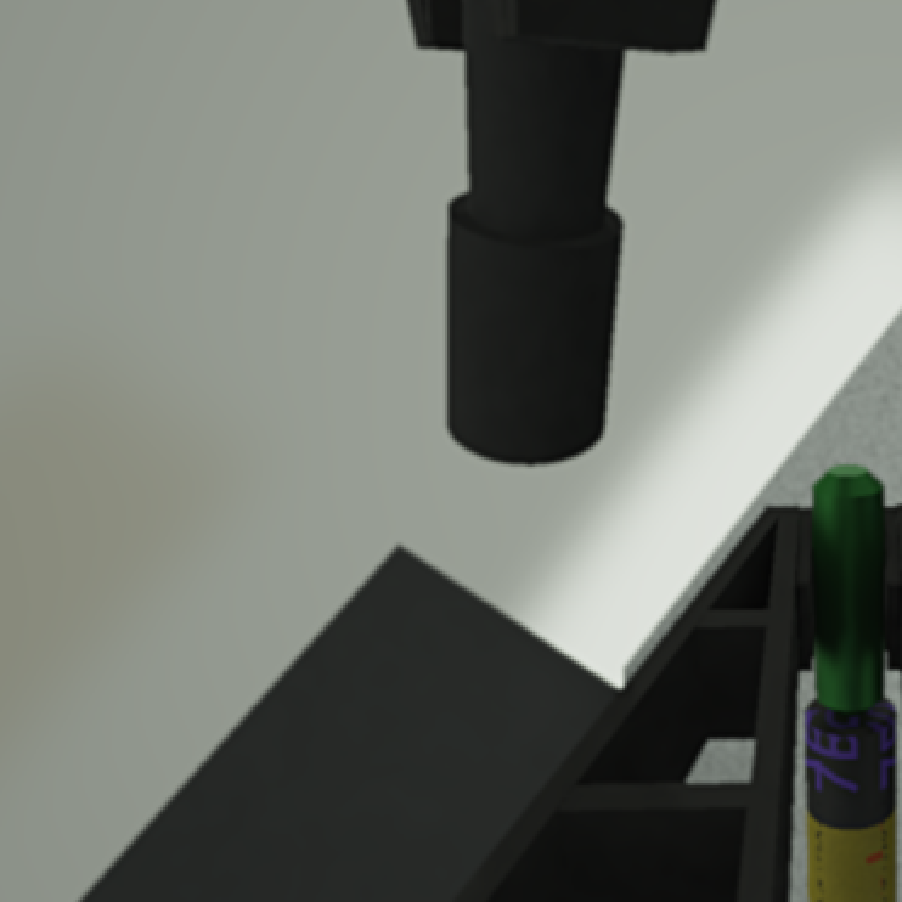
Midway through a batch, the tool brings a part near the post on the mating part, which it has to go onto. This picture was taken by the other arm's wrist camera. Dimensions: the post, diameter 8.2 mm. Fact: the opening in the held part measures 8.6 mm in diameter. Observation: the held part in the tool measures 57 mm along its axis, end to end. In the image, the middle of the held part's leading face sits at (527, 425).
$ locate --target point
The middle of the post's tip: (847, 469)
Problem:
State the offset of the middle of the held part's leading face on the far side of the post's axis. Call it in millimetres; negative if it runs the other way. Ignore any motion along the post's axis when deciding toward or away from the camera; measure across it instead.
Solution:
-13
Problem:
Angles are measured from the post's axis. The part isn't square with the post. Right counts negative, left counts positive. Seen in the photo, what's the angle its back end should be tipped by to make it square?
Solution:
8.9°
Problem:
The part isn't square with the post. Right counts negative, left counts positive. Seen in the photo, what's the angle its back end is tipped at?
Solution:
-8.9°
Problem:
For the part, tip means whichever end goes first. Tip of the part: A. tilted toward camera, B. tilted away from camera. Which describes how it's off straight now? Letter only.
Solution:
B
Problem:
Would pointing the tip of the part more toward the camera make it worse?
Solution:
No
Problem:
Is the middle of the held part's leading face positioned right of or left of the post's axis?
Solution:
Left
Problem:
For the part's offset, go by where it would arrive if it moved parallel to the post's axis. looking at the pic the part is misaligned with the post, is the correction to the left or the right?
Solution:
to the right
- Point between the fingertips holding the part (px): (548, 50)
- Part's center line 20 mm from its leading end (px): (537, 219)
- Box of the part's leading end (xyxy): [446, 386, 604, 468]
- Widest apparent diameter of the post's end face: 40 px
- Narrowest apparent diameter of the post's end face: 11 px
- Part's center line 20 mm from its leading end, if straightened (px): (510, 202)
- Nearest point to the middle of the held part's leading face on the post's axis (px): (846, 383)
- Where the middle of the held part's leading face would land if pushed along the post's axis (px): (535, 526)
